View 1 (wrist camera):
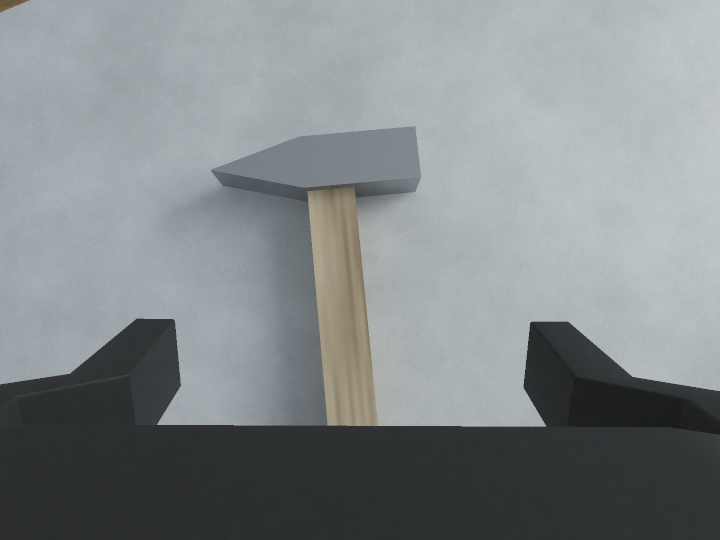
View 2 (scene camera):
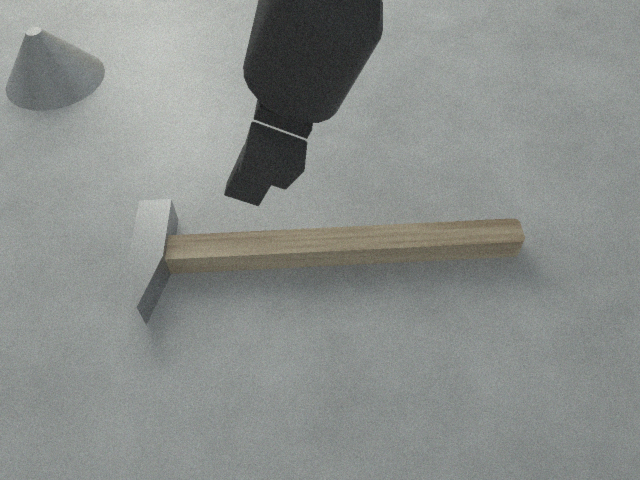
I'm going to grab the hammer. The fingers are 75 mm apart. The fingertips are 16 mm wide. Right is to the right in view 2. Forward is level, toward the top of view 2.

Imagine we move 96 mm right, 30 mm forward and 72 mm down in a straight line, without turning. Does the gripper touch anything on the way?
No.
